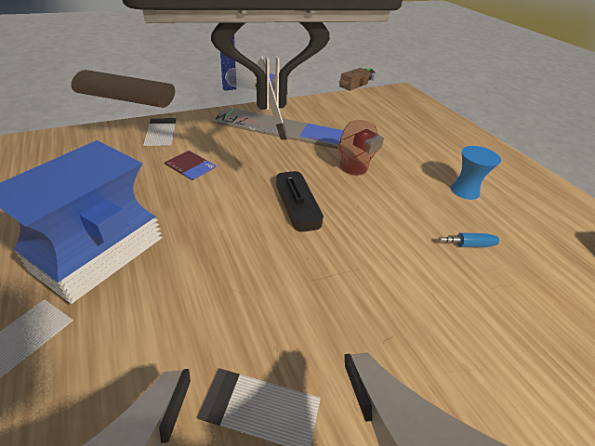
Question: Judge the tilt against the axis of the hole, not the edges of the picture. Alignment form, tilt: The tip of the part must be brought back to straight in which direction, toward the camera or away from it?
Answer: The tip must be brought back 25° away from the camera.

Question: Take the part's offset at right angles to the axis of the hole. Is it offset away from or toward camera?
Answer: Toward

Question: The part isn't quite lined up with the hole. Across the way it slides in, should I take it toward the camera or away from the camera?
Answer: away

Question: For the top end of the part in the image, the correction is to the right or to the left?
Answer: right

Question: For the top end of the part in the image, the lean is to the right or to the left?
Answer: left

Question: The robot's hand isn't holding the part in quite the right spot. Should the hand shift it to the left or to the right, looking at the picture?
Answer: It should shift it to the right.
